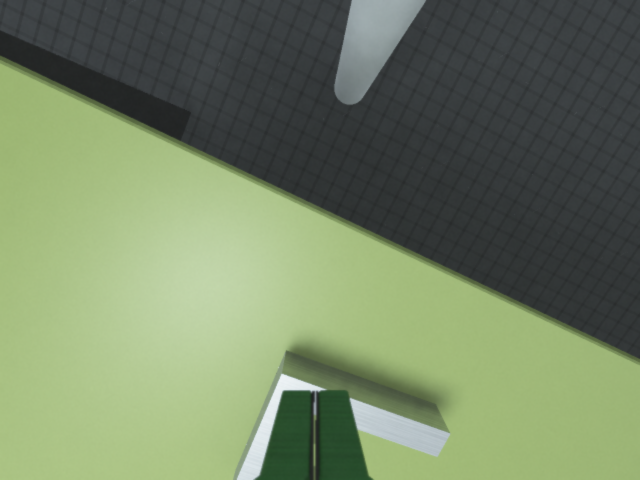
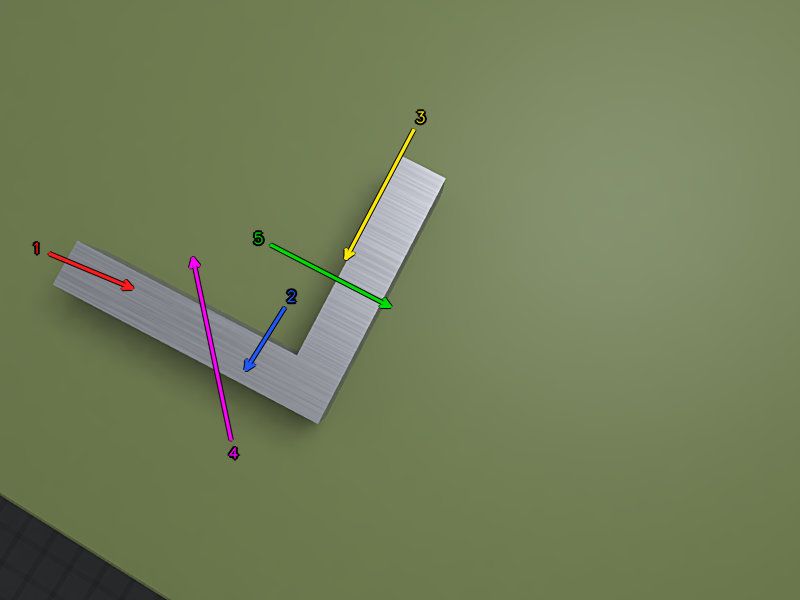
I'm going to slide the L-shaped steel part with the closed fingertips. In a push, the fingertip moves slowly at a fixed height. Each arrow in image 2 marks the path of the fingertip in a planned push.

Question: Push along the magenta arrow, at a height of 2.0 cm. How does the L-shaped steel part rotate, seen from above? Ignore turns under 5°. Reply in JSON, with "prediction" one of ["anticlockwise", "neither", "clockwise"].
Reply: {"prediction": "clockwise"}
